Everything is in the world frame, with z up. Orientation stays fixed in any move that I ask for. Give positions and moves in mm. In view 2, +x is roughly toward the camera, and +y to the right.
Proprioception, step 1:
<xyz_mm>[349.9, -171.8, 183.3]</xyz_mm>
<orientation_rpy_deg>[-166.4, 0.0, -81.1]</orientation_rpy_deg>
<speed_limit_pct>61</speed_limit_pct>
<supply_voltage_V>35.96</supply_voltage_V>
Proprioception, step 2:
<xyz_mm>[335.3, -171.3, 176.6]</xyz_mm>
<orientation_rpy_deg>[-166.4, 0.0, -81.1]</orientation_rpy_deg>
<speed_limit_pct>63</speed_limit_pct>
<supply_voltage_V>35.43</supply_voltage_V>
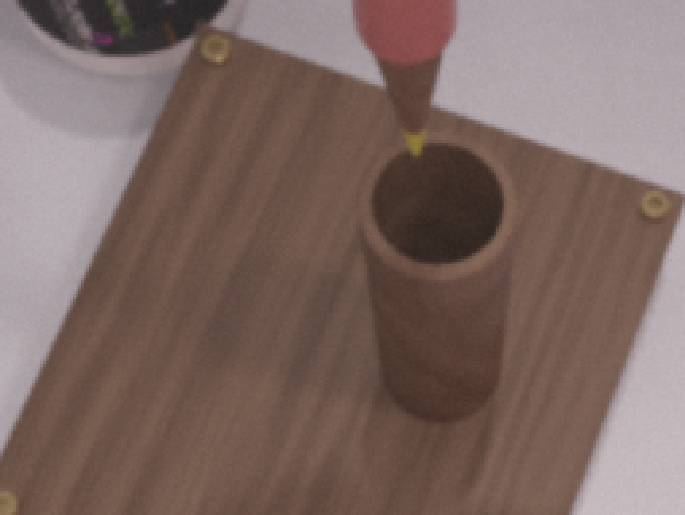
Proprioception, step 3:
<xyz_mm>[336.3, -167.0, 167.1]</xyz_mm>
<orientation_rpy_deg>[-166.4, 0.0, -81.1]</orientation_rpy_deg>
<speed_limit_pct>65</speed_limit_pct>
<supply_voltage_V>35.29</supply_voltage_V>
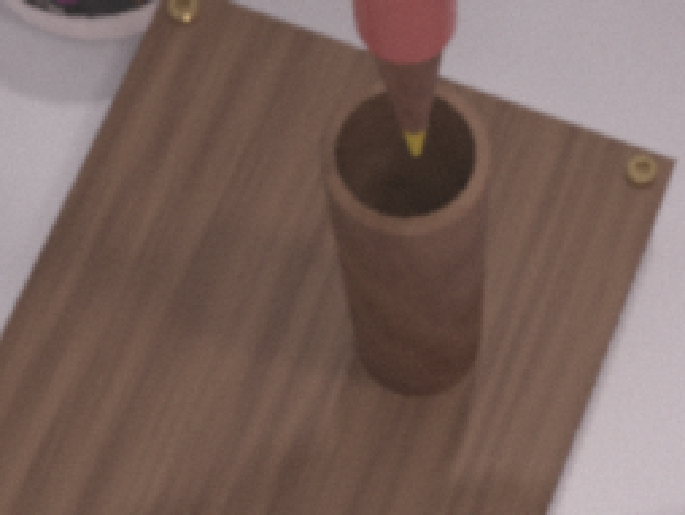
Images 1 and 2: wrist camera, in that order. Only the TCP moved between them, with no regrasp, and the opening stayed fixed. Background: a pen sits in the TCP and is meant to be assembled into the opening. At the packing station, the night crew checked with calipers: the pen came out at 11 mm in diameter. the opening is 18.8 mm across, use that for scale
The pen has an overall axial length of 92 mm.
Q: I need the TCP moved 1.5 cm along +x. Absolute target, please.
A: [351.3, -167.0, 167.1]

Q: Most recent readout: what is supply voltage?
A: 35.29 V

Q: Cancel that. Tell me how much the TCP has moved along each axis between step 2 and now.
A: [1.0, 4.3, -9.5]

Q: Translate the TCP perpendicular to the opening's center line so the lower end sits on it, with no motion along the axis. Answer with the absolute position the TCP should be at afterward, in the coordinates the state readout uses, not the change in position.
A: [332.5, -168.9, 167.1]
